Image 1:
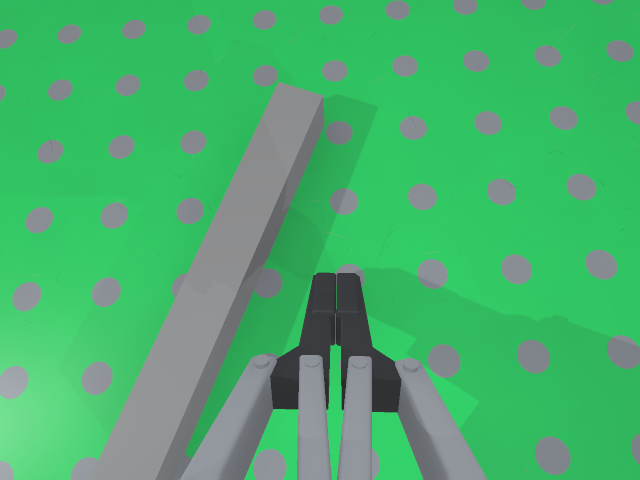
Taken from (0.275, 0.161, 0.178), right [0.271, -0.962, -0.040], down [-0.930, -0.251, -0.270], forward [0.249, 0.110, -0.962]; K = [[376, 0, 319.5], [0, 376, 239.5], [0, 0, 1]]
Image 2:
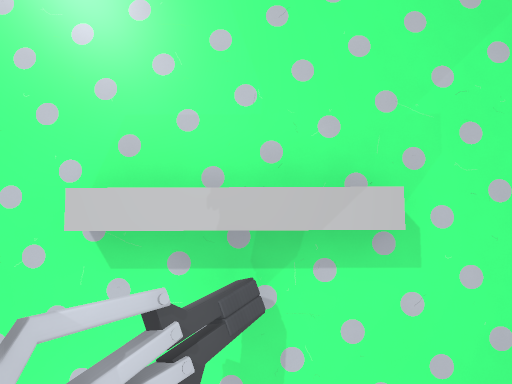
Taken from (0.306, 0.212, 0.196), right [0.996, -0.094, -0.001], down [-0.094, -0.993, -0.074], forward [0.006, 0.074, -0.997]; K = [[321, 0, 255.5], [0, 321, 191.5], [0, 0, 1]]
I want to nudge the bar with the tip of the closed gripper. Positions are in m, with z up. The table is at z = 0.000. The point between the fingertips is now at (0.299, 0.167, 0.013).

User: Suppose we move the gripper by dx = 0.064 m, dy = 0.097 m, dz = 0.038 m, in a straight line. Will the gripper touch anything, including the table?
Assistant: Yes.

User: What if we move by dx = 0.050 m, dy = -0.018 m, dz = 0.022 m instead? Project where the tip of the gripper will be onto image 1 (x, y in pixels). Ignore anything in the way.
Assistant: (409, 175)
